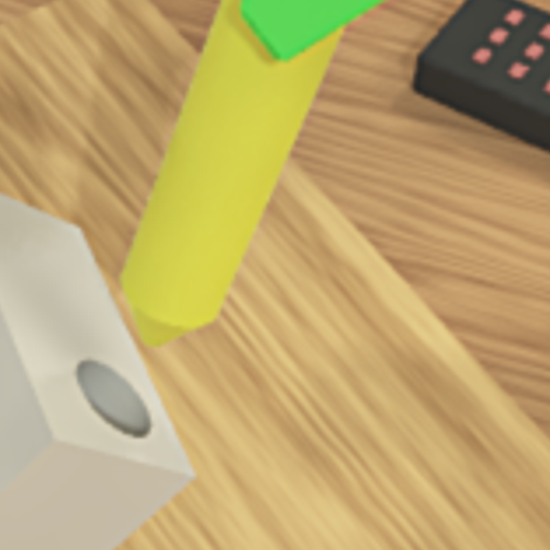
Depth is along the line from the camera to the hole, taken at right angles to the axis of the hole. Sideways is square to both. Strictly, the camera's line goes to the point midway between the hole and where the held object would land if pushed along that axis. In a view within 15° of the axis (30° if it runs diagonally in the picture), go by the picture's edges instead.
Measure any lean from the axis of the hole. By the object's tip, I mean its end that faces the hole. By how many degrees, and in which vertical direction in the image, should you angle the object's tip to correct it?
18.7° up
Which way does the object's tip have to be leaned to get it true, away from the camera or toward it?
Toward
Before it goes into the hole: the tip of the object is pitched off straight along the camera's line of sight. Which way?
Away from the lens
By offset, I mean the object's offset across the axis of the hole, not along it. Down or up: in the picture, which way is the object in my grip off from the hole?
up
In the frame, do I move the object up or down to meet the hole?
down
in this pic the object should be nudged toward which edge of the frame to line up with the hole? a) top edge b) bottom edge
b
